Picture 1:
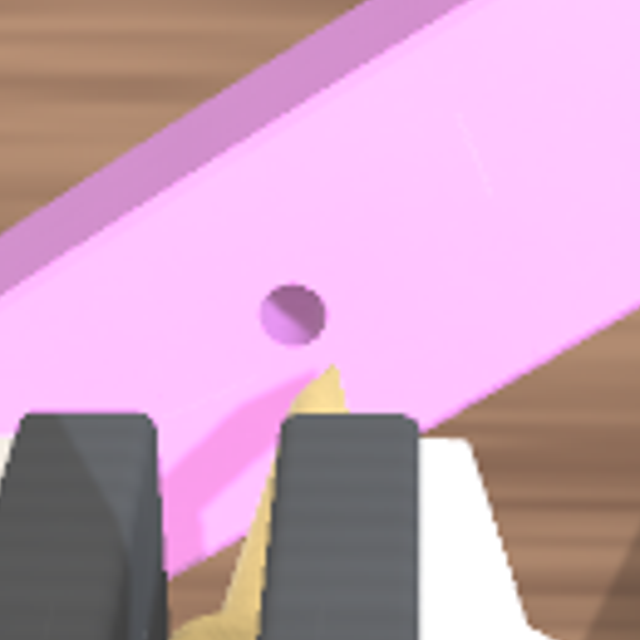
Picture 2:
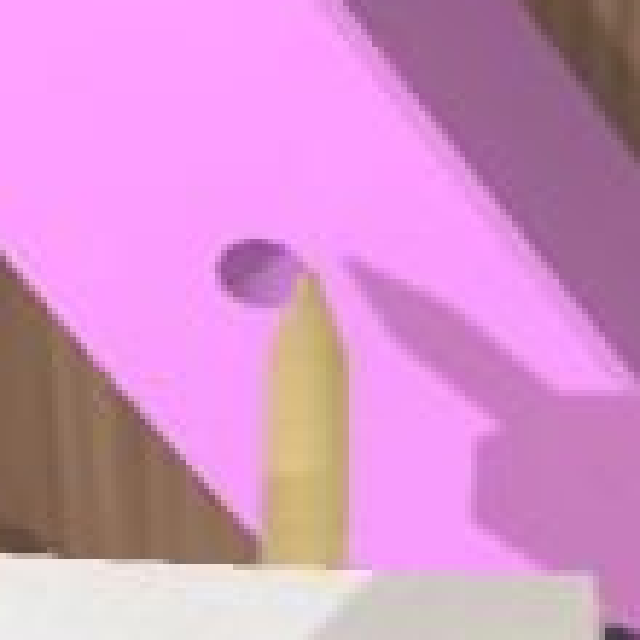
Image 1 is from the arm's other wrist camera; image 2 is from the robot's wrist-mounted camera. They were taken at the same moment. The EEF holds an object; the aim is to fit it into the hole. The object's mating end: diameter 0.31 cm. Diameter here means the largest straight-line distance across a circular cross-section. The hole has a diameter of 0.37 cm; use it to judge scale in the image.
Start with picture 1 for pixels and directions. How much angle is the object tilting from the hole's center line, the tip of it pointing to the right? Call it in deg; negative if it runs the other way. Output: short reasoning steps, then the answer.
Tip at [334, 368]
20 mm back along its center line: [266, 585]
If it were straight, that would be at [318, 548]
The difference has a component of 47.8 px to the left
At about 21.76 px/mm, that's 47.8 / 21.76 = 2.2 mm
Its rear end leans asin(2.2 / 20) = 6° that way, so its tip points to the right
Answer: 6
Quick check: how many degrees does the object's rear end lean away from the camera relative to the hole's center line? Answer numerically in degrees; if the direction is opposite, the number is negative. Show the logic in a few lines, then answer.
If it were straight, the object would be seen about 24° from end-on
It's seen about 32° from end-on
Its rear end leans 32 - 24 = 8° further from the camera, so its tip points nearer to the camera
Answer: 8
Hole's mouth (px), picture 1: [292, 315]
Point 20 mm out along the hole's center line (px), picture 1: [269, 484]
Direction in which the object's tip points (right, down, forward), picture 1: [0.11, -0.51, 0.85]
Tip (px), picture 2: [309, 268]
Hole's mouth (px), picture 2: [262, 274]
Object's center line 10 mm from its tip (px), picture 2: [304, 465]
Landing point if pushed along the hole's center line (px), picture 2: [315, 235]
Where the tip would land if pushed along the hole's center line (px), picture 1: [335, 352]
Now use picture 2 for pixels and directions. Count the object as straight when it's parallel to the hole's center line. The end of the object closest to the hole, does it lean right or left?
It leans left.
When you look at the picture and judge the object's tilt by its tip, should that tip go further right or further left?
The tip should go further right.
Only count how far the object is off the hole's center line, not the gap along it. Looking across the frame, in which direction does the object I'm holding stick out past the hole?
To the right.
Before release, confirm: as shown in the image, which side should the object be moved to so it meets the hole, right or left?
Left
